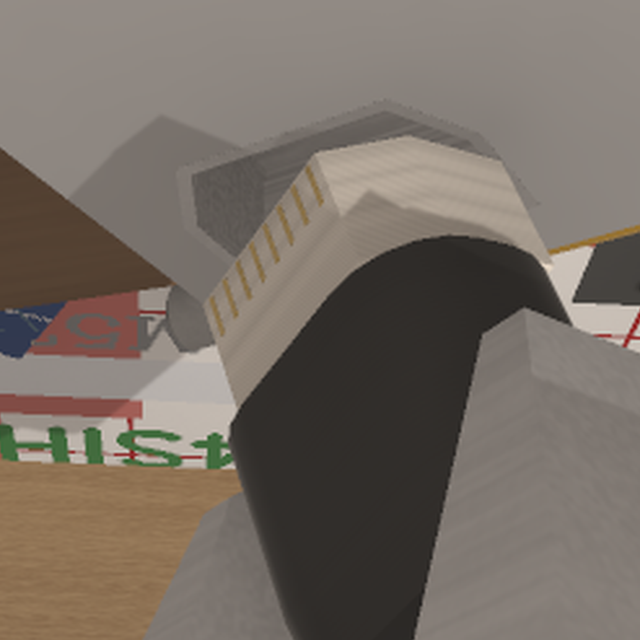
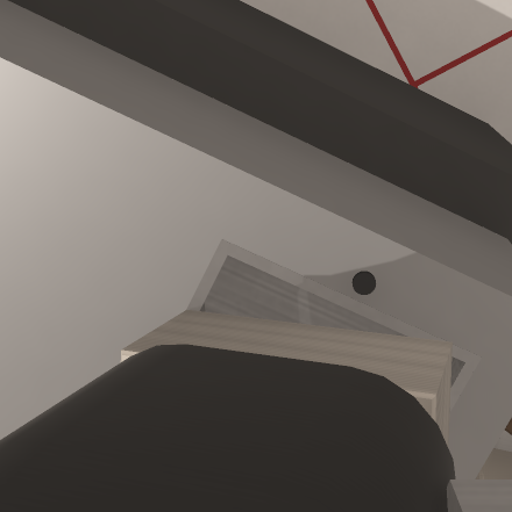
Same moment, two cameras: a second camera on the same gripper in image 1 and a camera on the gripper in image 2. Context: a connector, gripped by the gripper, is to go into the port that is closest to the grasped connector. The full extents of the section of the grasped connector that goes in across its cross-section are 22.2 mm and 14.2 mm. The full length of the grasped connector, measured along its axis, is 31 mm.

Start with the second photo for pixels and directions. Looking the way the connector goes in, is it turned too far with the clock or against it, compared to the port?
Against it
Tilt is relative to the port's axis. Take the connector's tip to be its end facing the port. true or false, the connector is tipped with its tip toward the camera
false
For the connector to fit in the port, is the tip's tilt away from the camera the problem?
Yes
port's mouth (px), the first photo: x=338, y=194
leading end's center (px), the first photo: x=338, y=246
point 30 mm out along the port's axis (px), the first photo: x=334, y=585
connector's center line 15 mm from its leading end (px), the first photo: x=404, y=410
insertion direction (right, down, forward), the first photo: [-0.02, -0.87, 0.50]
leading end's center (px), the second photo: x=310, y=411
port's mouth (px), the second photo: x=310, y=380
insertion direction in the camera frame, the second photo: [-0.04, -0.18, 0.98]
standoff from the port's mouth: 0.4 cm
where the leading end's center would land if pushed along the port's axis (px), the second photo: x=311, y=380
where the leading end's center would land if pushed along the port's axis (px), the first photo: x=338, y=194
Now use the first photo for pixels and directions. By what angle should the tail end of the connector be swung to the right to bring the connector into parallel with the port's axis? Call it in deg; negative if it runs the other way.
-18
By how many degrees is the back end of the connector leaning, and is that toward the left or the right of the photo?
18°, toward the right.
